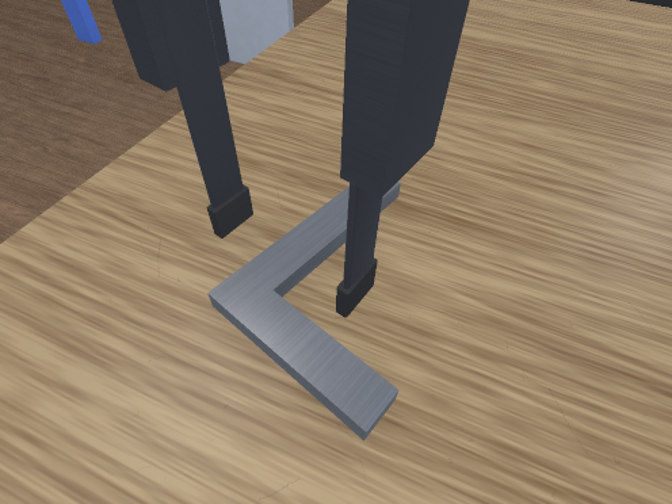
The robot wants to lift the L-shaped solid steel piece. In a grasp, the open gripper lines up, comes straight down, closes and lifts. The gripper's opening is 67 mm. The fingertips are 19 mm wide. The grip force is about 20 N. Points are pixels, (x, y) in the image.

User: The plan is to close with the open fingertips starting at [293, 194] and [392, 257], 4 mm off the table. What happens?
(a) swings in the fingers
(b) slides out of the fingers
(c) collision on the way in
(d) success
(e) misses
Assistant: d
